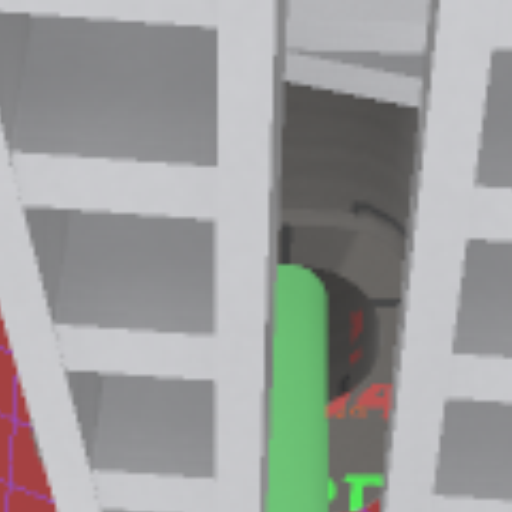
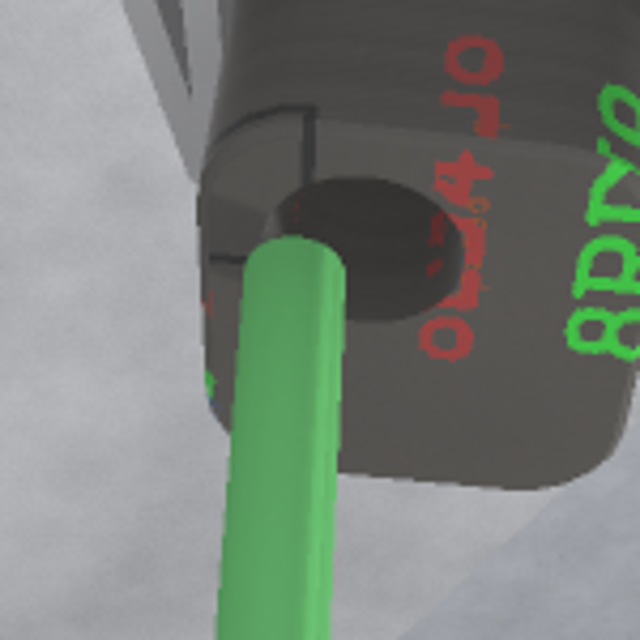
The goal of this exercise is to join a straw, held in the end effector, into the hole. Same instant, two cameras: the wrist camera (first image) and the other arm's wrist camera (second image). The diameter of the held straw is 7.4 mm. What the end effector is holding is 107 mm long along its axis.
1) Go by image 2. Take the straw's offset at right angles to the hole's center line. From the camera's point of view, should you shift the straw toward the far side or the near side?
The near side

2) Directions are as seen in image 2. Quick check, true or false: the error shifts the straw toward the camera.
False

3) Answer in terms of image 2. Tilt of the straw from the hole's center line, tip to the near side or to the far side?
far side

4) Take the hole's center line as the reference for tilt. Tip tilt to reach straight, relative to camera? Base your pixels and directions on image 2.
2° toward the camera.
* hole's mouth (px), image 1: [304, 338]
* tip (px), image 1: [286, 299]
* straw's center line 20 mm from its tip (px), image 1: [287, 475]
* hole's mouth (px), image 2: [363, 252]
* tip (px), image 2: [294, 274]
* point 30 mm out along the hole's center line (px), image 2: [323, 591]
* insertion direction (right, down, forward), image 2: [0.07, -0.86, 0.50]
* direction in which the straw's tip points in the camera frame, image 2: [0.01, -0.85, 0.53]
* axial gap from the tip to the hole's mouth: 1.1 mm
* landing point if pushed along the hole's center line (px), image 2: [296, 263]
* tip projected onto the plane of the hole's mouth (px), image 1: [286, 290]

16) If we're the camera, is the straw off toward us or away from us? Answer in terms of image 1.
toward us

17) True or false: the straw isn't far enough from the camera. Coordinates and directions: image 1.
True
